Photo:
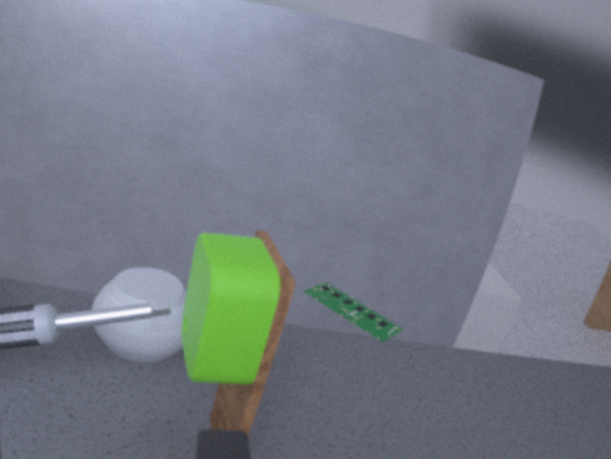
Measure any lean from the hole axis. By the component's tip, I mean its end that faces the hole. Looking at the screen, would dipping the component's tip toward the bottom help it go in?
Yes

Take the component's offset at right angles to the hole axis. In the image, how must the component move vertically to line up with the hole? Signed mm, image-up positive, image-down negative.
-8 mm

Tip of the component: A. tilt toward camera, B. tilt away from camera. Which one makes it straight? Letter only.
B

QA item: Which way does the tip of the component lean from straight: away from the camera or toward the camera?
The tip leans 8° toward the camera.

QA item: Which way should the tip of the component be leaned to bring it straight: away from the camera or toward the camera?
The tip should be leaned 8° away from the camera.
